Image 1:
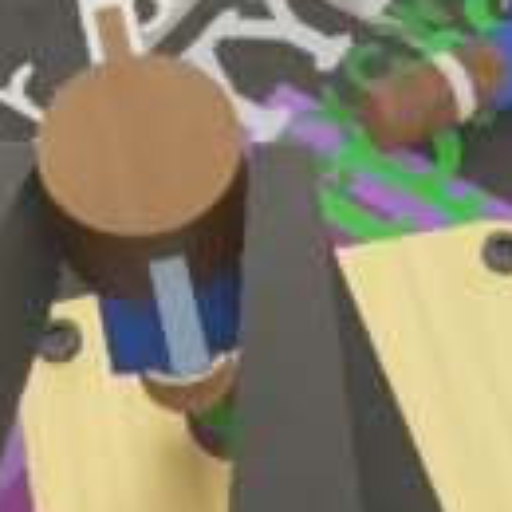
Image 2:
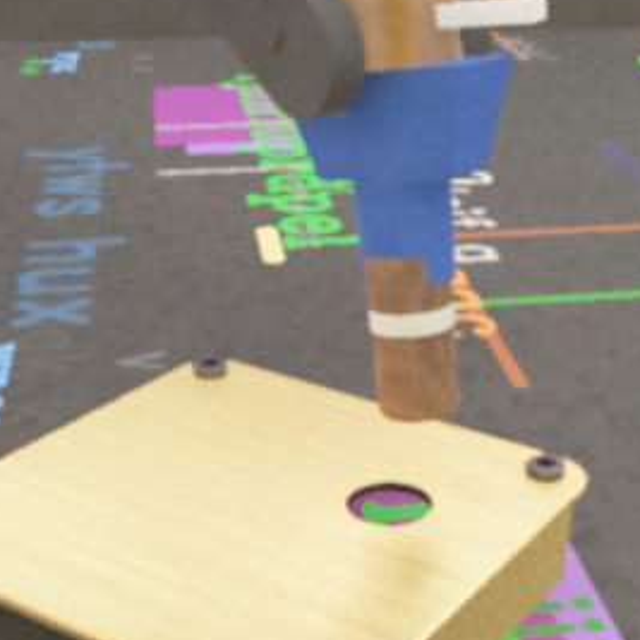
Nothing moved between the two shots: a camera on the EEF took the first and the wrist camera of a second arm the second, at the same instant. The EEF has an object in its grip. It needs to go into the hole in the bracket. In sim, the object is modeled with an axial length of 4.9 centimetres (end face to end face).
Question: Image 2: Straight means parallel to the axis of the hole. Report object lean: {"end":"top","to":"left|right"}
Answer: {"end":"top","to":"left"}
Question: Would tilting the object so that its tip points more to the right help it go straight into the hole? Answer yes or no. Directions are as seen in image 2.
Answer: no
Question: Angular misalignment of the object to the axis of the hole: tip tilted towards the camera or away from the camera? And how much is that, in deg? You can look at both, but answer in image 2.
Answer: Towards, 7°
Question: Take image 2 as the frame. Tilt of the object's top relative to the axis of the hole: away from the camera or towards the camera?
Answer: Away
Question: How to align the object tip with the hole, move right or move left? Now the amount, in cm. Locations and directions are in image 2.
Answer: Left, 0.36 cm
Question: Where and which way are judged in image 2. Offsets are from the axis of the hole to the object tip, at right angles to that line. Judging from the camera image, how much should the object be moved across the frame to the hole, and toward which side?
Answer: 3.6 mm toward the left
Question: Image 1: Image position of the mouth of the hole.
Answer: x=237, y=413
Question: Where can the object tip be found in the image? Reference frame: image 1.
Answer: x=186, y=368
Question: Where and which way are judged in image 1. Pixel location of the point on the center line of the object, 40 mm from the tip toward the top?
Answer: x=151, y=201
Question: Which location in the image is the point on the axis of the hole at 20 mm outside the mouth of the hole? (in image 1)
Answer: x=236, y=327
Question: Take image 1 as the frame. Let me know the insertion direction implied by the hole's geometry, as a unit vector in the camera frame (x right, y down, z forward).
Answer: [-0.02, 0.53, 0.85]
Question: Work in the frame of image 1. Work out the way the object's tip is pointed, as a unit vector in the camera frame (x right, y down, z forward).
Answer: [0.00, 0.40, 0.92]
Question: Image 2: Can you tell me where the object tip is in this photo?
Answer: x=419, y=410
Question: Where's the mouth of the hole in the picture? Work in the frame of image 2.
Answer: x=389, y=503
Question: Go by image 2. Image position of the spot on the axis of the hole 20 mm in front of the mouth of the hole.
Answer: x=389, y=353
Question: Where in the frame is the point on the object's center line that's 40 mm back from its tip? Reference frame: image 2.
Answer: x=391, y=50
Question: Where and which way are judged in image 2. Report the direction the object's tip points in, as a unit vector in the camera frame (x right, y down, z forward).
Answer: [0.08, 0.87, 0.48]
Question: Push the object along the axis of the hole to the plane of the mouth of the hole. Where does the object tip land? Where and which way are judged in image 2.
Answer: x=417, y=489
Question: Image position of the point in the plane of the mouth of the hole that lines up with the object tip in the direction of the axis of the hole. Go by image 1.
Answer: x=190, y=413
